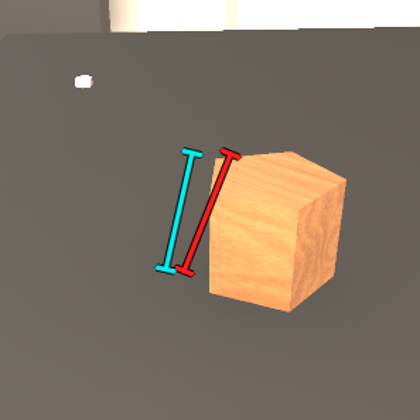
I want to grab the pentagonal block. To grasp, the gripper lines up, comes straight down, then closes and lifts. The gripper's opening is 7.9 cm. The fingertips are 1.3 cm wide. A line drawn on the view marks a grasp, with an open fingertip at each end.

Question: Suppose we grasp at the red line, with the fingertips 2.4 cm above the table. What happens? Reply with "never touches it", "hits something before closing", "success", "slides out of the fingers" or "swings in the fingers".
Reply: success
